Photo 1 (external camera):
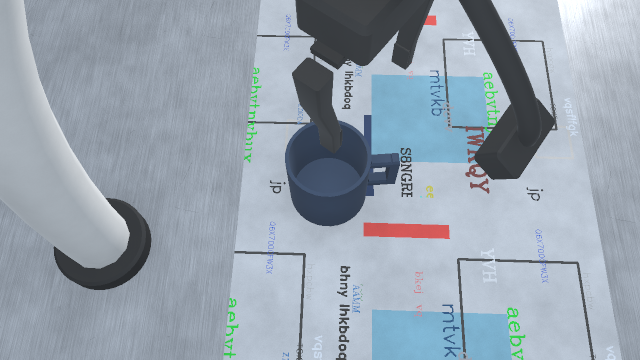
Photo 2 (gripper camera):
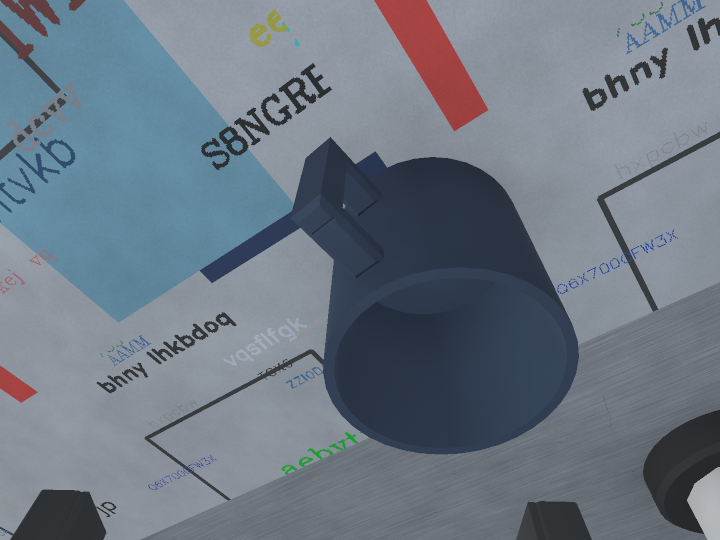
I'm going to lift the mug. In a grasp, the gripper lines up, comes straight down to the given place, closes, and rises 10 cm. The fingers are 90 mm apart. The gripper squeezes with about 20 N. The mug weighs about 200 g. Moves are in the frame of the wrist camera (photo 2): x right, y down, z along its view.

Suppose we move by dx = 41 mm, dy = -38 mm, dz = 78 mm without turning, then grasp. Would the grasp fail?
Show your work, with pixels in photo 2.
Open fingertips: [317, 308] and [570, 314]
Their height above the table: 51 mm
Way in: clear.
The fingers overlap it by 29 mm from their tips.
Width at the pads: 78 mm
Once gripped, the pads press on it head-on.
Weight: about 200 g
Center of mass: [425, 277], 3 mm horizontally from the middle of where it's gripped
The pads can hold that.
Answer: No
